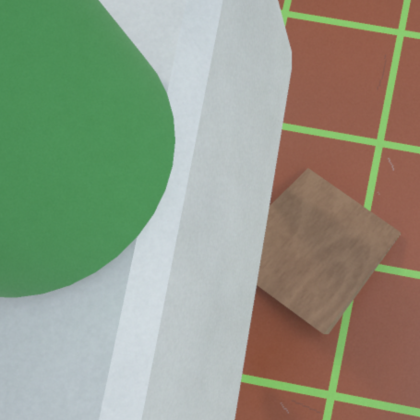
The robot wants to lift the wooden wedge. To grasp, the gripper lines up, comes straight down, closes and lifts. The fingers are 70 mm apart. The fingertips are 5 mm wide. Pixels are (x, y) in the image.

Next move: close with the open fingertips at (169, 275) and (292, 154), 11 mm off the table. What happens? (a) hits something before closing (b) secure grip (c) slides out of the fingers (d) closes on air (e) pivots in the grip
d
